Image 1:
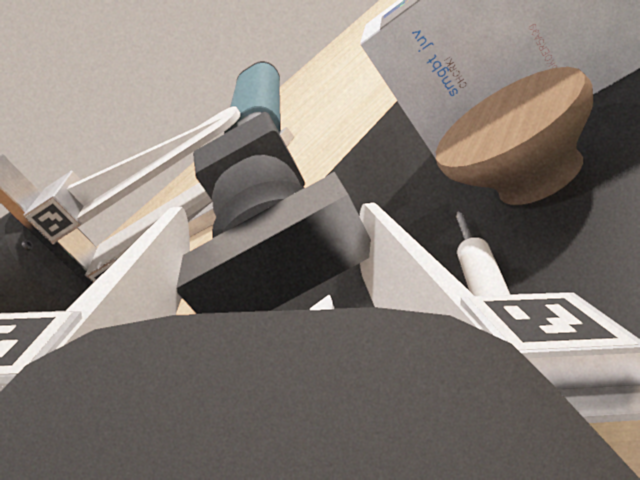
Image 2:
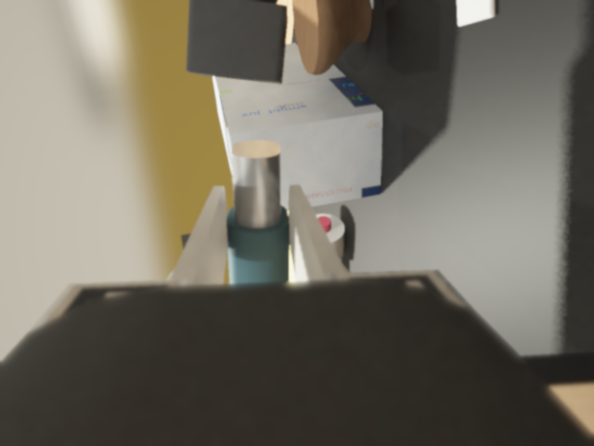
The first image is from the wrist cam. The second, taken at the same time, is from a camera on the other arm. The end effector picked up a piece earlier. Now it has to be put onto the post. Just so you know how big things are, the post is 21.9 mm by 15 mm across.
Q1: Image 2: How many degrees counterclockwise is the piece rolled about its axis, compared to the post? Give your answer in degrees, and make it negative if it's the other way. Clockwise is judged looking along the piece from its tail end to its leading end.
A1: -5
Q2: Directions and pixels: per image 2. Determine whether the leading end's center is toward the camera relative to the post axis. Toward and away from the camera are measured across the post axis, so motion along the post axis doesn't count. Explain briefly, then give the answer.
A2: Image 2: leading end at x=238, y=78, post at x=255, y=148
Image 1: leading end at x=245, y=158, post at x=250, y=150
Let g be the gap along the axis, d the offset away from image 2's camera, and s the offset to the right in image 2
s ≈ -4.4 mm
In image 2 it looks 20.6 mm out along the axis: 0.97 g + 0.25 d = 20.6
In image 1 it looks -1.5 mm across the axis (right is positive): 0.75 d + 0.66 s = -1.5
Solving: g = 20.8 mm, d = 1.9 mm
=> no
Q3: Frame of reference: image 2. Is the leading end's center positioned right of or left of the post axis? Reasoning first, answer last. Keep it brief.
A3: Leading end at x=238, y=78, post at x=255, y=148
Gap along the axis ≈ 20.8 mm
Pushed straight on, it lands at x=241, y=147
Its miss has a component of 14.1 px left
Scale that way ≈ 3.2 px/mm
Offset = 14.1 / 3.2 = 4.4 mm
=> left
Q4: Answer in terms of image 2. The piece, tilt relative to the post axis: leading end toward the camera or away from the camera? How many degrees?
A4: toward, 7 degrees
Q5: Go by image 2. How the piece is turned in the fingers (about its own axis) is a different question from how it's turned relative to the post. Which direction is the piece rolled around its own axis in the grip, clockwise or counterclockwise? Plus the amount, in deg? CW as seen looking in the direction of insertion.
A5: counterclockwise, 27 degrees
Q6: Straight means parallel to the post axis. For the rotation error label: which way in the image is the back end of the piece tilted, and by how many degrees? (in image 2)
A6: Right, 7°
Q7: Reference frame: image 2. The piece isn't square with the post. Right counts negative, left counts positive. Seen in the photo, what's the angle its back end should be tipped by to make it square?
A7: 7°
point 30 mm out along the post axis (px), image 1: x=247, y=179
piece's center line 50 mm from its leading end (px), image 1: x=265, y=224
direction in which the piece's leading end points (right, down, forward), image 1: [-0.24, -0.53, 0.81]
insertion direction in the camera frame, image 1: [-0.07, -0.52, 0.85]
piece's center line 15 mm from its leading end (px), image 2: x=242, y=24
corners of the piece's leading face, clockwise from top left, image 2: x=184, y=71, x=280, y=82, x=282, y=84, x=205, y=75
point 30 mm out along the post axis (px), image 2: x=252, y=46
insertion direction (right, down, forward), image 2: [-0.01, 0.92, 0.39]
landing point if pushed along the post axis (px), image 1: x=248, y=139
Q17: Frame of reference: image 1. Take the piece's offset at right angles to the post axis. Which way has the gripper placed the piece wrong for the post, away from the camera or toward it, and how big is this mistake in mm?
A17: Toward the camera, 4.6 mm.
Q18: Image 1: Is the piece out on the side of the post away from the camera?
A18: No
